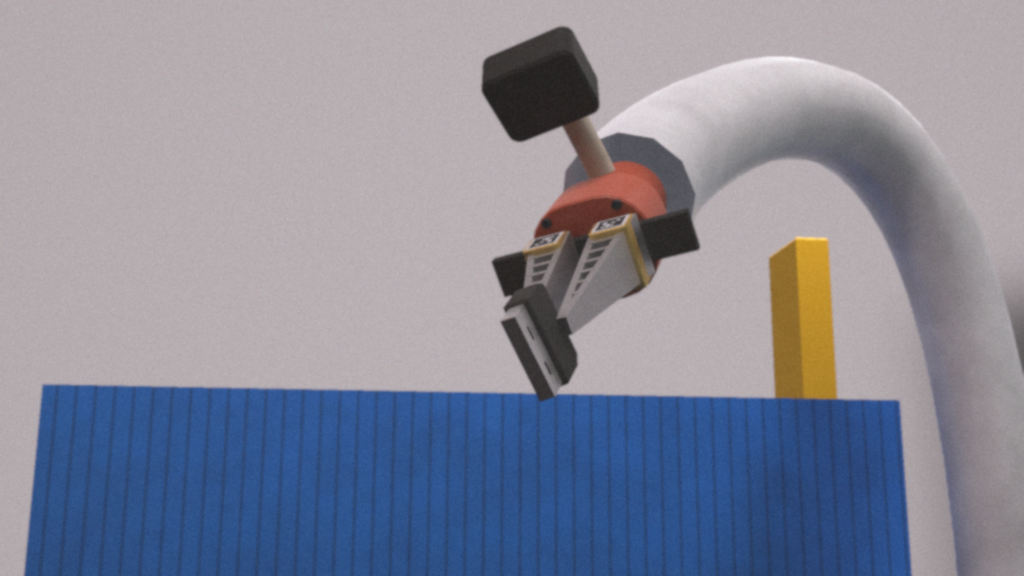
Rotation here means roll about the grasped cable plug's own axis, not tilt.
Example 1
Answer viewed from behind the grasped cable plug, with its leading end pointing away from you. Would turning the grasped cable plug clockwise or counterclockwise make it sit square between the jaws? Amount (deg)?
Counterclockwise, 6 degrees
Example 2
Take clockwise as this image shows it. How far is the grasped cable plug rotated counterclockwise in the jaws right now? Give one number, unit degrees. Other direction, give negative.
+6
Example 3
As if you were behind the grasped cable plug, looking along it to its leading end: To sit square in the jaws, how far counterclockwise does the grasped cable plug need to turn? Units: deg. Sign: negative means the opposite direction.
+6
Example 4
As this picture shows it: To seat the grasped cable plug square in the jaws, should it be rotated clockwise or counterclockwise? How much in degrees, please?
Clockwise, 6 degrees
